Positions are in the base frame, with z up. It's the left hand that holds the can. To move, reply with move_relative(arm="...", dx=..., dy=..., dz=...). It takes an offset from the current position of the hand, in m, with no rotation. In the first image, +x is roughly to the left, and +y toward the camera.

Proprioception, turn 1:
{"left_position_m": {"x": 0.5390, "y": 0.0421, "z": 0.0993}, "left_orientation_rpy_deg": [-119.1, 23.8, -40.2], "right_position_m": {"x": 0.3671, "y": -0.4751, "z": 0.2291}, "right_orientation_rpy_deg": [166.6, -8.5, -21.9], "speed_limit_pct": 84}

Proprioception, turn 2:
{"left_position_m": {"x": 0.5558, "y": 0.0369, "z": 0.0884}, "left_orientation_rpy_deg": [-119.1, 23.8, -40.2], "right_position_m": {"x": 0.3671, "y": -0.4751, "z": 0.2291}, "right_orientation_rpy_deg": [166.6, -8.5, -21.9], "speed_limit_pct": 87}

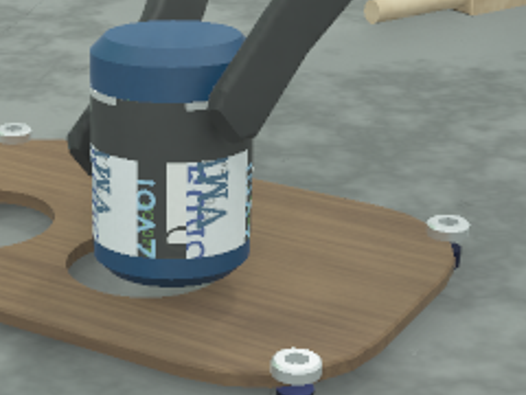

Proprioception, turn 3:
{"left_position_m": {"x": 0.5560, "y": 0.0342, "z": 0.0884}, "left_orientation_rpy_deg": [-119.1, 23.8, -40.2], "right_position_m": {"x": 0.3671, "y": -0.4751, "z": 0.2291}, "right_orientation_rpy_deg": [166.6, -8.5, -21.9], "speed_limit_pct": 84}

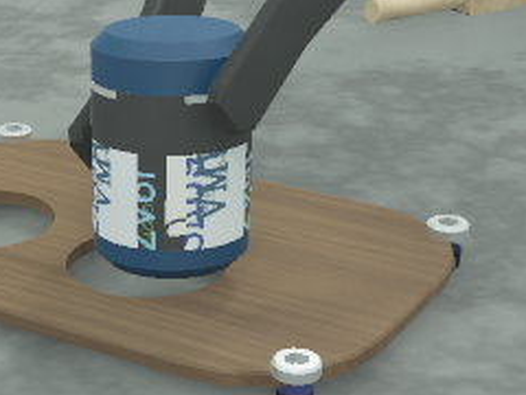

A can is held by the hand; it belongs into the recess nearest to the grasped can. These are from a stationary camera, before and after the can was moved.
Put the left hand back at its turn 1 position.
move_relative(arm="left", dx=-0.0170, dy=0.0079, dz=0.0109)
